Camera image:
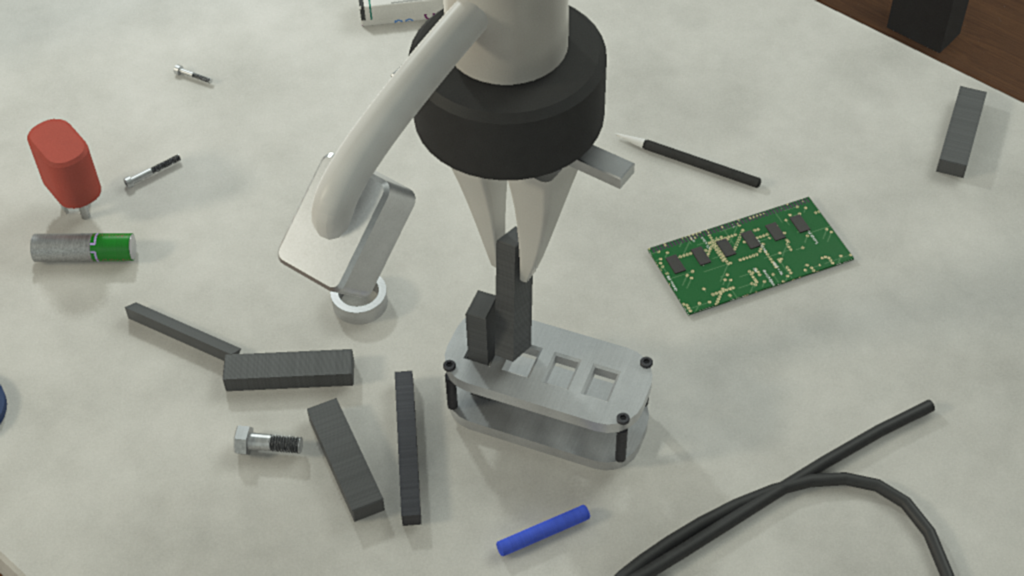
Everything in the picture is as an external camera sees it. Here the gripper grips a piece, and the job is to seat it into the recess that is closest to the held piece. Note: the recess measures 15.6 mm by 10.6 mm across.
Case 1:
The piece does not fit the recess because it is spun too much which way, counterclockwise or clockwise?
clockwise
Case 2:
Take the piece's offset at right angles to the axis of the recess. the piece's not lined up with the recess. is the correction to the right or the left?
to the right
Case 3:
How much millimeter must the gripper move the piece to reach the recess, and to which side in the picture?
4 mm to the right
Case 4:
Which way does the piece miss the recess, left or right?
left
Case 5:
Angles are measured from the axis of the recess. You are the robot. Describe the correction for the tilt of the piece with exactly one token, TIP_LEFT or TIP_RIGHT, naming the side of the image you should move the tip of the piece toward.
TIP_RIGHT
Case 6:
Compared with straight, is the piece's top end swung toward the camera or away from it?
The top end is swung away from the camera.
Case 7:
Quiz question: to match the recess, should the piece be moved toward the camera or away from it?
Toward it
